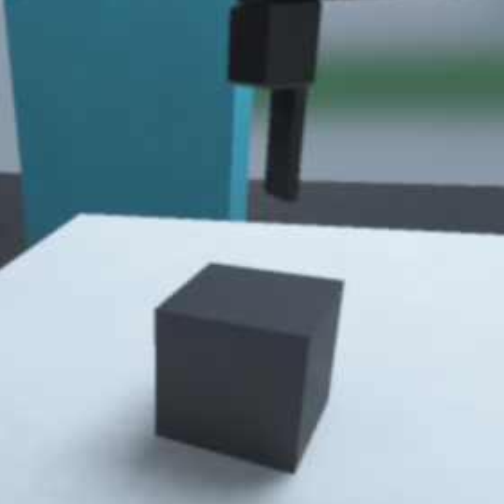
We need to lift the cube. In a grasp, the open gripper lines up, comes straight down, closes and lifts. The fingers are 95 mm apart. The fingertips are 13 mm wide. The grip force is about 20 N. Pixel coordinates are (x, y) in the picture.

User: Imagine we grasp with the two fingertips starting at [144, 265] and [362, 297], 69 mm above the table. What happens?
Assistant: The fingers miss it, and close on air.
